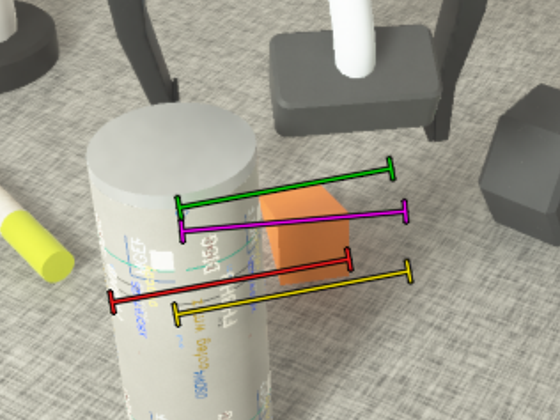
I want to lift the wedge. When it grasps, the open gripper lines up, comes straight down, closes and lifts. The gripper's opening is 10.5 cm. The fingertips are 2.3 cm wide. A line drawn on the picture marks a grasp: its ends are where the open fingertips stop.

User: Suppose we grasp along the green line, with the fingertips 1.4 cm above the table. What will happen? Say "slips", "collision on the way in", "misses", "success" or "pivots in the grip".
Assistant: slips
